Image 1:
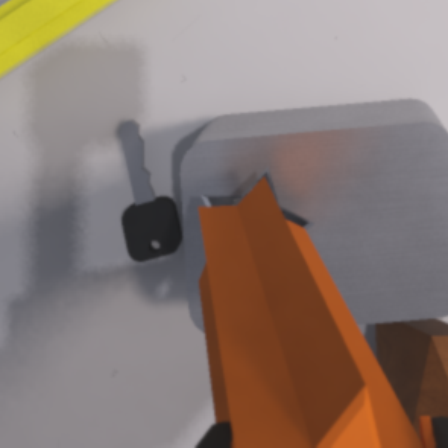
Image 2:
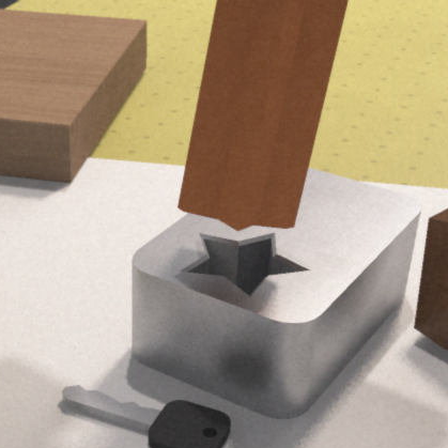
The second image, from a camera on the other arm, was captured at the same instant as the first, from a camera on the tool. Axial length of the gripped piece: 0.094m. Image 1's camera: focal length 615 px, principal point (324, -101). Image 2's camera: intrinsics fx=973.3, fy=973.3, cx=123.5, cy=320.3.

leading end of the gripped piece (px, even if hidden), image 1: (246, 235)
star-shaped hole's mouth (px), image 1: (253, 229)
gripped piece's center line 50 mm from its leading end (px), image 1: (278, 336)
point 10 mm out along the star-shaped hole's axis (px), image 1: (249, 244)
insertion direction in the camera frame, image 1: [0.01, 0.09, 1.00]
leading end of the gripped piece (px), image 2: (233, 215)
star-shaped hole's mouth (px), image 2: (242, 259)
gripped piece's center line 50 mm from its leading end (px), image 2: (273, 31)
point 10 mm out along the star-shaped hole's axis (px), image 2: (244, 228)
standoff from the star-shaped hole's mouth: 13.0 mm
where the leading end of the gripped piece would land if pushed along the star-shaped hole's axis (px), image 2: (230, 256)
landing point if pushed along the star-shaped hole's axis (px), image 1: (252, 216)
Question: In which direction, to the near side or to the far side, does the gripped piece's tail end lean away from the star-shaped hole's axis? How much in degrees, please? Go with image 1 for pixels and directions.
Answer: near side, 5 deg
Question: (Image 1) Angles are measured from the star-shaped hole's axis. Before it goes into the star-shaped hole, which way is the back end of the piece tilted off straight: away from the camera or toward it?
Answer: The back end is tilted 5° toward the camera.
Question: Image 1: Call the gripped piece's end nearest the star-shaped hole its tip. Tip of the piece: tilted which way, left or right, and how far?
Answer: 15° to the left
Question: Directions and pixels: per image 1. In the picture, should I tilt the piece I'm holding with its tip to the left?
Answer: No
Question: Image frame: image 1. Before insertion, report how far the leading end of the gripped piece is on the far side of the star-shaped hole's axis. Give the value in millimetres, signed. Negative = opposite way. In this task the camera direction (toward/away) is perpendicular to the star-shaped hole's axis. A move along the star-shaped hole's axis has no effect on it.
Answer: -3.5
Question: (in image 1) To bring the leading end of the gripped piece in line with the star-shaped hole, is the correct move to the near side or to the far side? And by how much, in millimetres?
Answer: far side, 3.5 mm
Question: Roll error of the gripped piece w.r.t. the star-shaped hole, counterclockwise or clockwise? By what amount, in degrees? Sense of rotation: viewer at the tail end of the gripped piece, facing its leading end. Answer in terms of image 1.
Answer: clockwise, 3 deg
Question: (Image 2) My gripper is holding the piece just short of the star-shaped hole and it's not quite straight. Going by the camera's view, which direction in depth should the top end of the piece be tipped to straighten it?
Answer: Toward the camera
